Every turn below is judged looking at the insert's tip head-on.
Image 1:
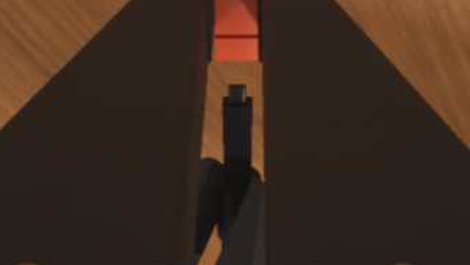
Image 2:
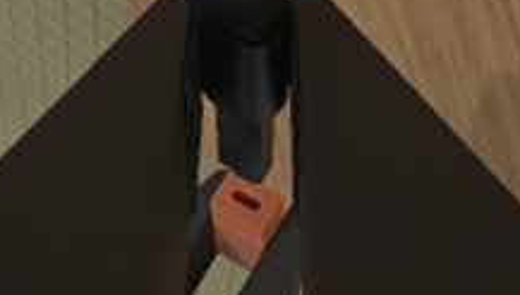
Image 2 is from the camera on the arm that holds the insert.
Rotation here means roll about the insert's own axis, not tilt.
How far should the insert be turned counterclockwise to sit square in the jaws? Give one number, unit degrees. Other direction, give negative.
-31
